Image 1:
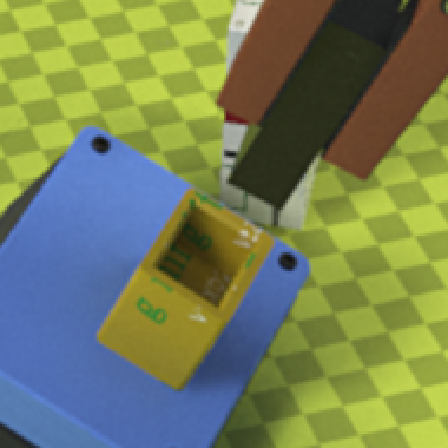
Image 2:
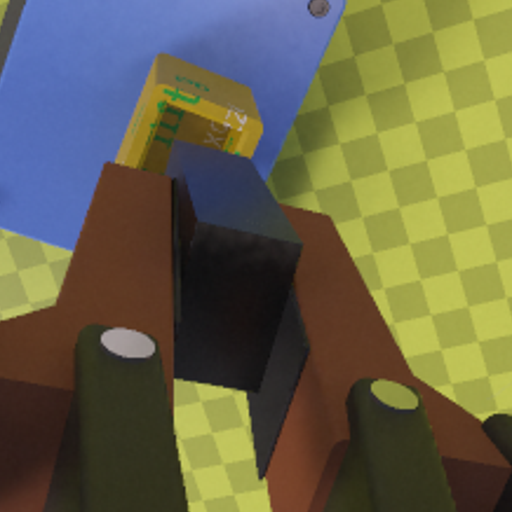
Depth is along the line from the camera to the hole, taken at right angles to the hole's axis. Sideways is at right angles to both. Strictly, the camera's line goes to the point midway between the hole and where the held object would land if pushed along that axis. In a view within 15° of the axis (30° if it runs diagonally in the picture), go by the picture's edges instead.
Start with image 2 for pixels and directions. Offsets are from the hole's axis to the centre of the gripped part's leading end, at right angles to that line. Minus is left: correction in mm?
-1.8 mm
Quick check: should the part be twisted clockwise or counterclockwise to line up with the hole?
clockwise
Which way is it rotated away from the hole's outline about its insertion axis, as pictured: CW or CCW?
CCW
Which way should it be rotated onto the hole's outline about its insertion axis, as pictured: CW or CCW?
CW
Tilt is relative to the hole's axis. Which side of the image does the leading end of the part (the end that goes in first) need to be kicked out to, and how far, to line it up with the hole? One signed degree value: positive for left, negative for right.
-3°
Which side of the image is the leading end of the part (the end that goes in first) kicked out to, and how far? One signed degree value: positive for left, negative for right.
3°
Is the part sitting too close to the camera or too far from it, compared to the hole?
Too close
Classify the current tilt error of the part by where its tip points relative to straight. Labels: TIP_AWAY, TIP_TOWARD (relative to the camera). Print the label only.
TIP_AWAY
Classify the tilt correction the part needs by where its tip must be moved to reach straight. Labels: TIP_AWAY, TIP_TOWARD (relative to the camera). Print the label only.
TIP_TOWARD
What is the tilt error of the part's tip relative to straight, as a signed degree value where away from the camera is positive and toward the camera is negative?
+6°
